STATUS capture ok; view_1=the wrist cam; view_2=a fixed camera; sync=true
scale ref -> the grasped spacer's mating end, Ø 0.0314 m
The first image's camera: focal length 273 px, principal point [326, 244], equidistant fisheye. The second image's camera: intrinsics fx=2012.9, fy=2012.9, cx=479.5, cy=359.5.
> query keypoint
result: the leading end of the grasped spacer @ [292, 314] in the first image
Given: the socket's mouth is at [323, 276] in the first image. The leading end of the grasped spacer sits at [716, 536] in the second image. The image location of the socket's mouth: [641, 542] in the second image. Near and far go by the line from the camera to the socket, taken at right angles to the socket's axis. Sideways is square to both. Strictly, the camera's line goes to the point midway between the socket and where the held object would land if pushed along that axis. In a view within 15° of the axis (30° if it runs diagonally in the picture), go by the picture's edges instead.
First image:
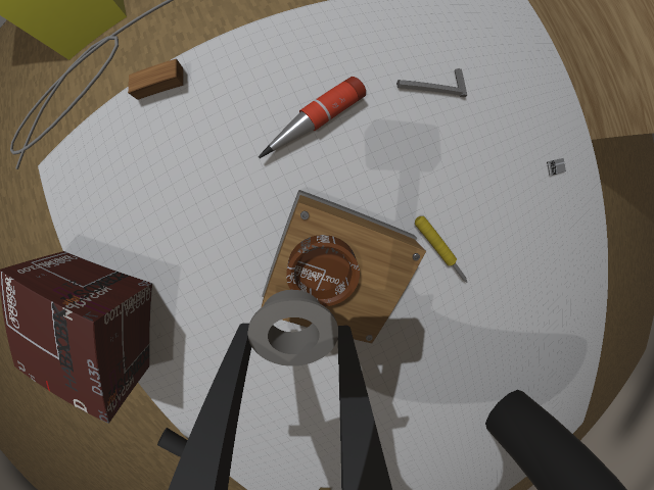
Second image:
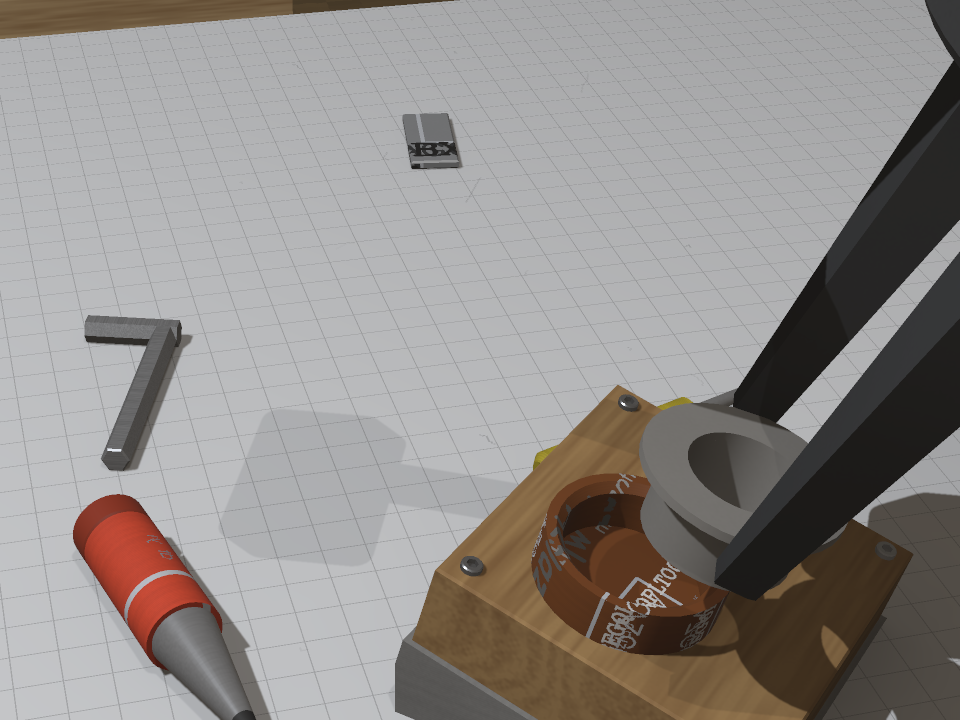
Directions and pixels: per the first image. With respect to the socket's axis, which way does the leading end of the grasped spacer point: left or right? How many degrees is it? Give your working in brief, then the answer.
Leading end at [292, 314]
10 mm back along its center line: [293, 327]
If it were straight, that would be at [291, 327]
The difference has a component of 1.6 px right
At about 2.07 px/mm, that's 1.6 / 2.07 = 0.8 mm
Its back end leans asin(0.8 / 10) = 5° that way, so its leading end points left
So: left, 5 degrees
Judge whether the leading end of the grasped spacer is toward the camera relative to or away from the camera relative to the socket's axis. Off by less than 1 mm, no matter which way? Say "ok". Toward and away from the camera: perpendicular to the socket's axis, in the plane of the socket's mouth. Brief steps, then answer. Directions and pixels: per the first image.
The first image: leading end at [292, 314], socket at [323, 276]
The second image: leading end at [716, 536], socket at [641, 542]
Let g be the gap along the axis, d the offset away from the first image's camera, and s the offset to the right in the first image
s ≈ -16.6 mm
In the first image it looks 18.2 mm out along the axis: 0.48 g + 0.87 d + 0.1 s = 18.2
In the second image it looks 6.7 mm out along the axis: 0.76 g + 0.09 d + 0.65 s = 6.7
Solving: g = 21.7 mm, d = 10.8 mm
So: away
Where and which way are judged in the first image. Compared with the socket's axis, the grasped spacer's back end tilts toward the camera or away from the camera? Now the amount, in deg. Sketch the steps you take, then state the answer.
If it were straight, the grasped spacer would be seen about 37° from end-on
It's seen about 39° from end-on
Its back end leans 39 - 37 = 2° away from the camera, so its leading end points toward the camera
So: away, 2 degrees
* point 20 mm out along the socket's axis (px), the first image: [325, 295]
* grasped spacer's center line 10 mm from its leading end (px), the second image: [734, 498]
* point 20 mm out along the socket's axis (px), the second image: [670, 473]
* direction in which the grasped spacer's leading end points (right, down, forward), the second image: [-0.29, 0.78, 0.55]
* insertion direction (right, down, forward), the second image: [-0.24, 0.75, 0.61]
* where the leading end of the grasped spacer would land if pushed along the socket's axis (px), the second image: [682, 612]
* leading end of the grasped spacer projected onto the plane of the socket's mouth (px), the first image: [294, 292]
